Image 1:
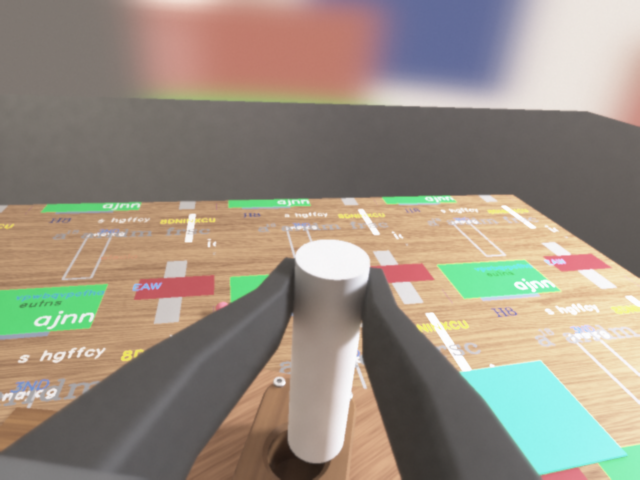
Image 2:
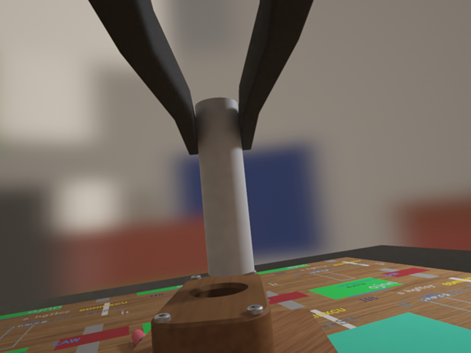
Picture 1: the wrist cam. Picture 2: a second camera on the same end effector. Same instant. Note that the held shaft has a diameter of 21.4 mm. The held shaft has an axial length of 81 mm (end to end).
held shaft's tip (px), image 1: [315, 436]
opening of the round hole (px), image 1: [297, 451]
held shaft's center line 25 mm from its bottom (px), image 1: [319, 391]
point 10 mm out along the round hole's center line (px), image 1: [298, 434]
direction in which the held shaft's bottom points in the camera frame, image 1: [-0.07, 0.87, 0.49]
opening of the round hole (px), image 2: [218, 289]
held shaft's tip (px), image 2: [231, 271]
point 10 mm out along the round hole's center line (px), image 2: [216, 266]
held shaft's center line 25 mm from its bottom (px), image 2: [226, 217]
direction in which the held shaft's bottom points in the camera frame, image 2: [0.10, 0.99, -0.13]
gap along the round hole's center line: 7 mm
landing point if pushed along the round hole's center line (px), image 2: [232, 286]
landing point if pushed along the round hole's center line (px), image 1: [314, 447]
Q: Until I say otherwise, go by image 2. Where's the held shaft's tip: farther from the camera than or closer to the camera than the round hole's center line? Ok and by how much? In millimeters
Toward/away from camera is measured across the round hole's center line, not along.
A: 3 mm farther
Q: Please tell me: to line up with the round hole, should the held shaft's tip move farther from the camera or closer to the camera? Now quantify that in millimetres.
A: 3 mm closer
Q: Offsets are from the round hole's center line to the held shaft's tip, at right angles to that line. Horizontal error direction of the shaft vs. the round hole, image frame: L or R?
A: R
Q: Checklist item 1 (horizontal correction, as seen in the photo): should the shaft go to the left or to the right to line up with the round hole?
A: Left
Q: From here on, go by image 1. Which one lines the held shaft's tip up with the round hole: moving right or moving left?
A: left
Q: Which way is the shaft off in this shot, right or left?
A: It's off to the right.
